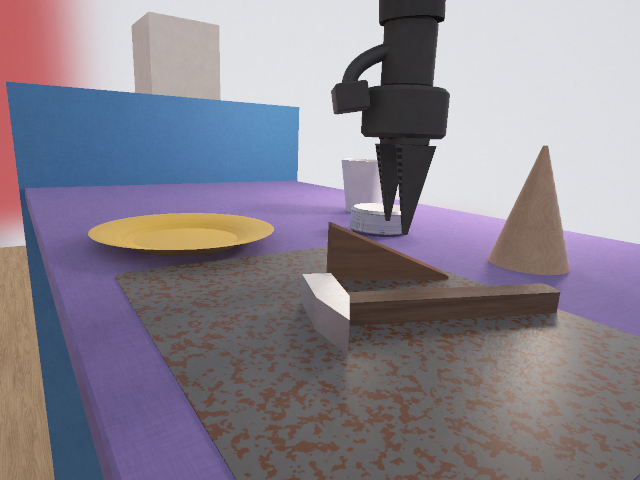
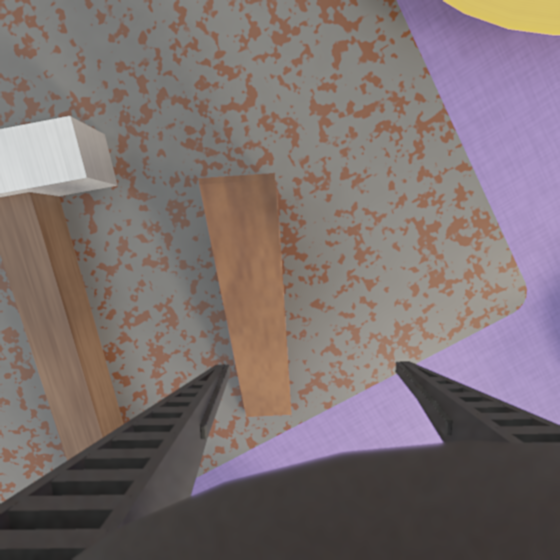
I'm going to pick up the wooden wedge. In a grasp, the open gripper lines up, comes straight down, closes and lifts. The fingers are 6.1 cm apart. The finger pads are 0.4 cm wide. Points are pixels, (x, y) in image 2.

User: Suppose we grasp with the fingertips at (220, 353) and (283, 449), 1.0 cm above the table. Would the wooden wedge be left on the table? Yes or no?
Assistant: Yes
